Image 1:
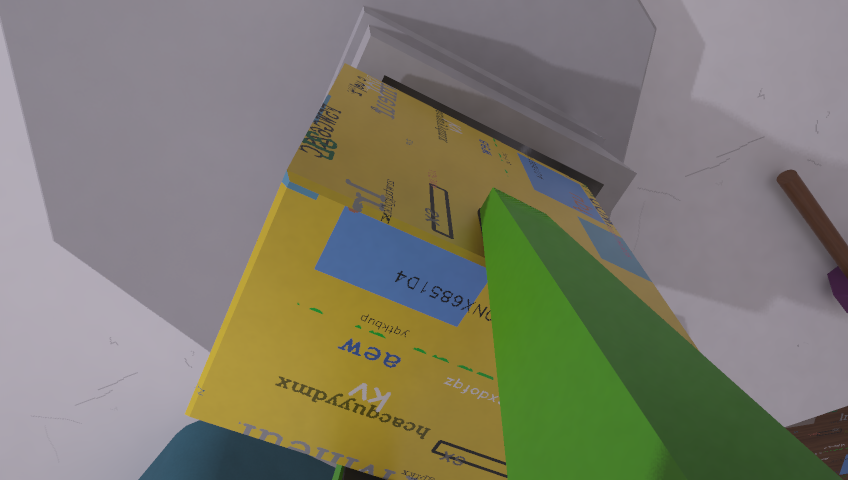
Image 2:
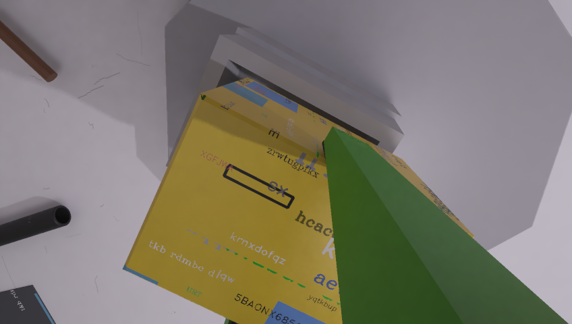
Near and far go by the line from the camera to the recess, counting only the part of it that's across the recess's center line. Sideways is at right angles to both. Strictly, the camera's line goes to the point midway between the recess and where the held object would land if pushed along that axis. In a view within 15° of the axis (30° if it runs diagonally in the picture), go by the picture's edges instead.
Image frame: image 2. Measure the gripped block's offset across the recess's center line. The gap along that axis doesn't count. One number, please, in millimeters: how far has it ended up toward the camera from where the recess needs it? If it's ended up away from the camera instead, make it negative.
-0.9 mm

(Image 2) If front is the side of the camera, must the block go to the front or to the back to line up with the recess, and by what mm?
To the front, 0.9 mm.

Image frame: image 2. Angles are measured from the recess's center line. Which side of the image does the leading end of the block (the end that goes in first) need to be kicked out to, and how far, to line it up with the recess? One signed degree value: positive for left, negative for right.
-4°

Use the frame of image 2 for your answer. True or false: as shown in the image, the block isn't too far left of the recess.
True

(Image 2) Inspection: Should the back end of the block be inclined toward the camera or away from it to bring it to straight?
The back end should be inclined 5° away from the camera.

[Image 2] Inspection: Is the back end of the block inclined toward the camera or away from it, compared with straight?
The back end is inclined 5° toward the camera.
